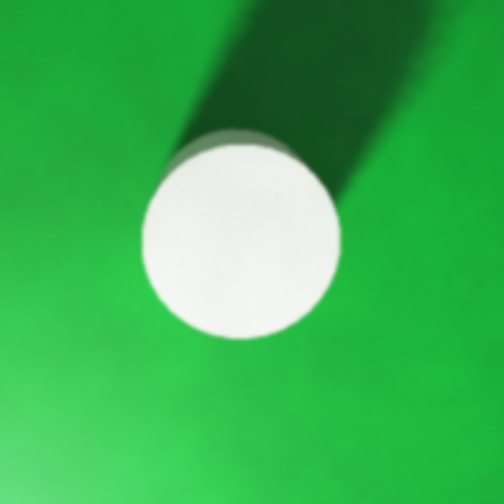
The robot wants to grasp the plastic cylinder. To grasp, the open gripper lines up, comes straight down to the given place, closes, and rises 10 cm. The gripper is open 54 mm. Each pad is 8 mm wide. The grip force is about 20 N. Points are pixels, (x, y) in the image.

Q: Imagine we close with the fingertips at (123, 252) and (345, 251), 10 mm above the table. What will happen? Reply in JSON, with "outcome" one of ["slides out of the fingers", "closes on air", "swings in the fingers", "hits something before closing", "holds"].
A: {"outcome": "holds"}
